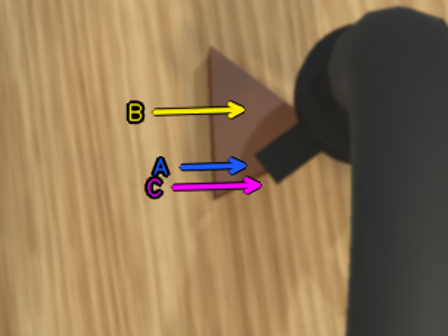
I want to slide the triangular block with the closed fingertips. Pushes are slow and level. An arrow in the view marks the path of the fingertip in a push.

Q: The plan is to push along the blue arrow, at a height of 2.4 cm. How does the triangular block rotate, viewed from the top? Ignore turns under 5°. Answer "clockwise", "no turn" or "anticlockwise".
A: anticlockwise
